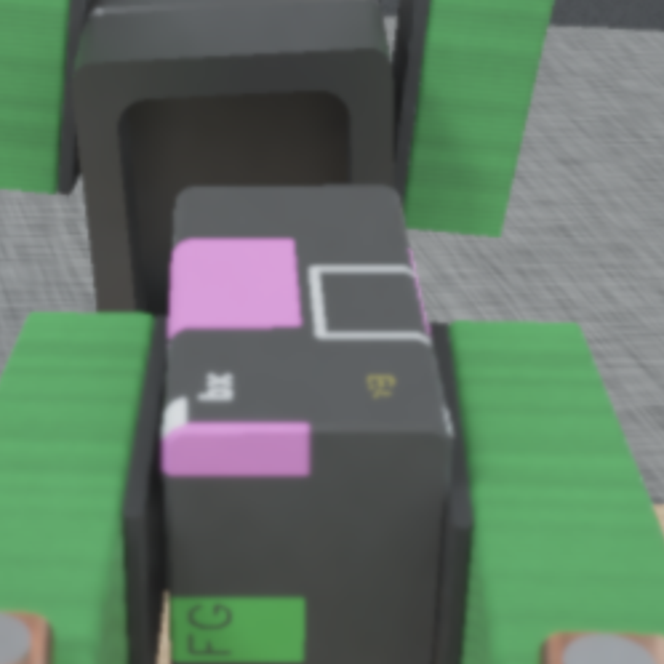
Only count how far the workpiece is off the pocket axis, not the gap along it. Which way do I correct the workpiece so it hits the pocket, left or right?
left
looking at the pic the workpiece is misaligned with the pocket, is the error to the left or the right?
to the right
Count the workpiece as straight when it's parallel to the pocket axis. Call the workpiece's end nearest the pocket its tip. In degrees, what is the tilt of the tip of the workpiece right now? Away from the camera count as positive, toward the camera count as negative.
+2°
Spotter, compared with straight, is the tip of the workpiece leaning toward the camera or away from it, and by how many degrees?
Away from the camera, 2°
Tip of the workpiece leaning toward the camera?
No
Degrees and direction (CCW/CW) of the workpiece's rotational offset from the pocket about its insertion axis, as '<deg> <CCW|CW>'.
3 CW
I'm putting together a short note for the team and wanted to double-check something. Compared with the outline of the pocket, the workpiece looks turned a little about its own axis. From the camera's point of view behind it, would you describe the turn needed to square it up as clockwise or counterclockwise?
Counterclockwise
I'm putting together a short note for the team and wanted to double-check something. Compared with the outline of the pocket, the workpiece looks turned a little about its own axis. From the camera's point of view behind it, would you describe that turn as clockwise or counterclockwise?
Clockwise
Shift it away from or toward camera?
Away
